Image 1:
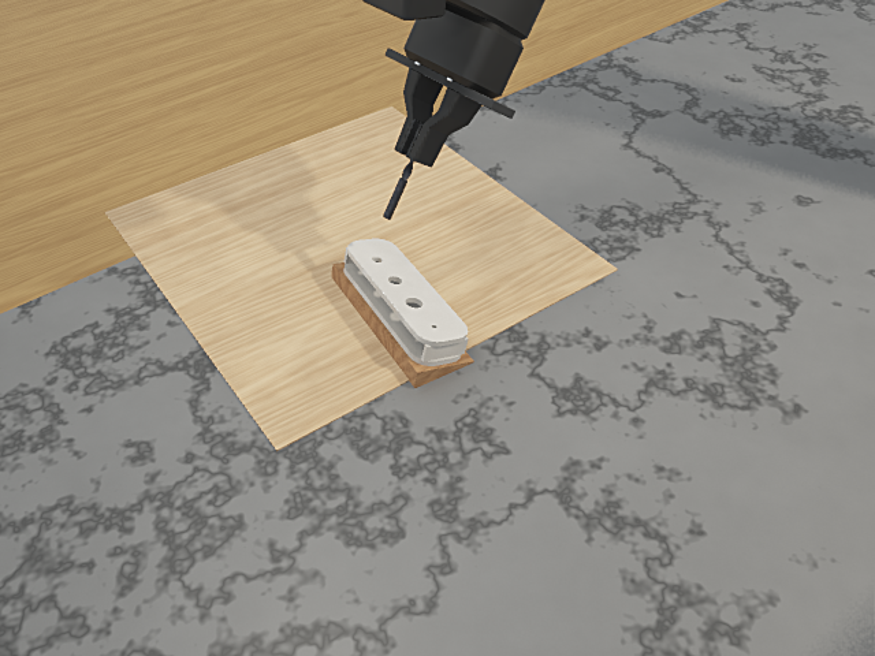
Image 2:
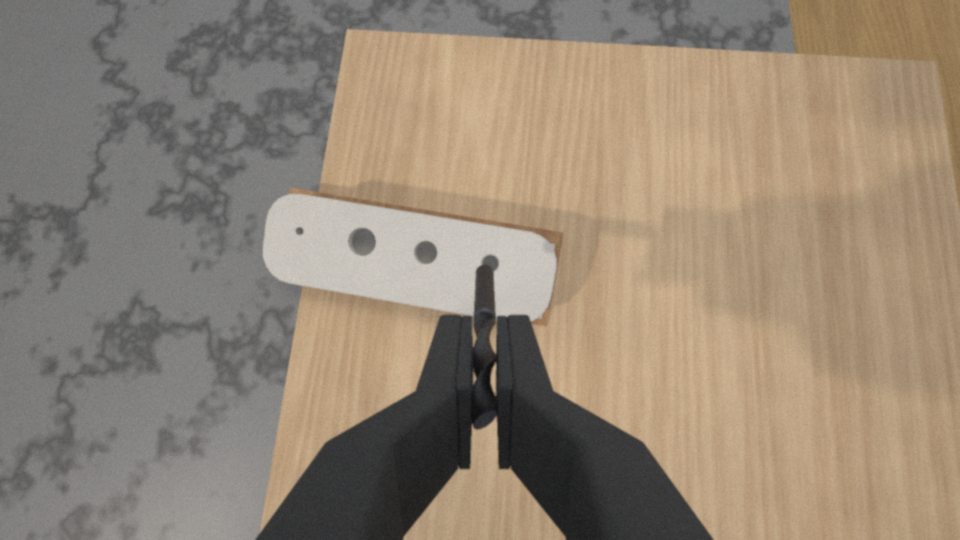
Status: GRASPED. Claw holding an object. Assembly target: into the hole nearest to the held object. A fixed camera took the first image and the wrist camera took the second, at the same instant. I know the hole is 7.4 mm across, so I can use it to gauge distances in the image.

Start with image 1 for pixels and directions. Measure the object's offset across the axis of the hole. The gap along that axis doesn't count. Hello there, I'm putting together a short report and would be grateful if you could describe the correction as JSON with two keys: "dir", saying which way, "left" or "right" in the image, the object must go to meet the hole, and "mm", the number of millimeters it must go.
{"dir": "left", "mm": 1}
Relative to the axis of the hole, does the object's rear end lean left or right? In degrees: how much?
right, 12.9°
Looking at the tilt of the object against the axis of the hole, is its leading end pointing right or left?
left
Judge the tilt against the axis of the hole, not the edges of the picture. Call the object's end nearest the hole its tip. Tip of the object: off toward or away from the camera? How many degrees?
Toward, 17.4°
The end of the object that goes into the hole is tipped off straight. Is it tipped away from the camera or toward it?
toward
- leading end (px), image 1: (386, 218)
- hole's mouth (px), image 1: (377, 259)
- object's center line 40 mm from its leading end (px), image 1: (409, 167)
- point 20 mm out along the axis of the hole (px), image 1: (381, 236)
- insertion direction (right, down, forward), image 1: [-0.21, 0.79, 0.57]
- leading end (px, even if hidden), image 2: (484, 271)
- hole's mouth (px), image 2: (490, 263)
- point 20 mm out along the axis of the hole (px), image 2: (487, 266)
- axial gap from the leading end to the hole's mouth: 35 mm
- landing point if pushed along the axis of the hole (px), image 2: (490, 265)
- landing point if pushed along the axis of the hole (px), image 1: (378, 259)
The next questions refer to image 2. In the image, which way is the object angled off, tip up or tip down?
Tip up
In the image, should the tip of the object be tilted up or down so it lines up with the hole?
down
